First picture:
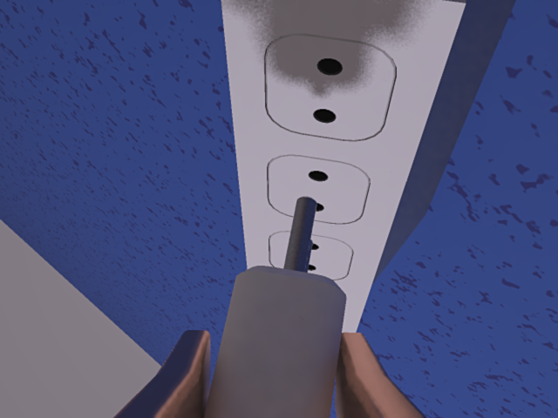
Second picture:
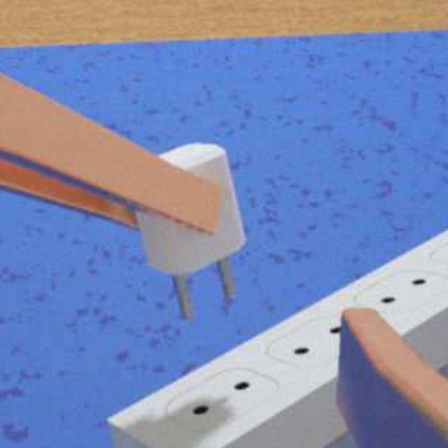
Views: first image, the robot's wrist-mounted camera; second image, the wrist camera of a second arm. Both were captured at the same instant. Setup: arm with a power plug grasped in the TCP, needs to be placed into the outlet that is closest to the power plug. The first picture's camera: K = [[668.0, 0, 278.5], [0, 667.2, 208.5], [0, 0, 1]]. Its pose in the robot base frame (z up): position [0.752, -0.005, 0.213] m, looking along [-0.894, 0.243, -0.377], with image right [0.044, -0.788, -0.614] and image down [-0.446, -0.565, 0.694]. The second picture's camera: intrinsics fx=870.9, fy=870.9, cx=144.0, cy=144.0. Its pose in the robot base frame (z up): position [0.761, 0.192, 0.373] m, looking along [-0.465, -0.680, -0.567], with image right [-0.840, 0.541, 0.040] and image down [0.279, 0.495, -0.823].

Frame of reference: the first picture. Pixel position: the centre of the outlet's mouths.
(327, 92)
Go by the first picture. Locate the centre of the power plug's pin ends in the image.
(305, 220)
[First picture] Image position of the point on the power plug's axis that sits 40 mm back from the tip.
(273, 397)
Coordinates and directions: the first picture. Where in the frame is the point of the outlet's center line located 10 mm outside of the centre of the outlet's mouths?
(320, 125)
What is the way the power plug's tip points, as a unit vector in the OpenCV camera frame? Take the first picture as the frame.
[0.18, -0.87, 0.47]
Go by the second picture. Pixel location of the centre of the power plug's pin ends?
(210, 306)
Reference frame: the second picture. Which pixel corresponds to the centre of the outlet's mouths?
(221, 397)
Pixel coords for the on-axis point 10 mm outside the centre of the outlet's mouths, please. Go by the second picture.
(215, 372)
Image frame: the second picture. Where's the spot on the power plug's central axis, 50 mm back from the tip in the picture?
(177, 171)
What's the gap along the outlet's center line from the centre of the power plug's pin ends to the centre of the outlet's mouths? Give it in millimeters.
33 mm
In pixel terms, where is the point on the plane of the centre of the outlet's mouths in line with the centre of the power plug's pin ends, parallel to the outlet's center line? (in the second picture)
(230, 392)
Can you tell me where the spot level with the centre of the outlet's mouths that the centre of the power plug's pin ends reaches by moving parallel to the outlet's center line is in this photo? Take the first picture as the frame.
(327, 103)
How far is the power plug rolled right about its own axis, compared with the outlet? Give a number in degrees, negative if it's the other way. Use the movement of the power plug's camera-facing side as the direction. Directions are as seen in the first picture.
0
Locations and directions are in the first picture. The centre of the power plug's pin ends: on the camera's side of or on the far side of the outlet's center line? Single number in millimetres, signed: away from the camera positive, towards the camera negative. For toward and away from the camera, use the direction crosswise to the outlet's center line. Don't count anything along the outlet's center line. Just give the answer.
4
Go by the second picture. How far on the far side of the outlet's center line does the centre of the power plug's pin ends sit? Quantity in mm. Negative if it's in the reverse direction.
3
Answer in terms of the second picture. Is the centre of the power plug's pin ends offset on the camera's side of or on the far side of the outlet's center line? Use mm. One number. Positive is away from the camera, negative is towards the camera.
3
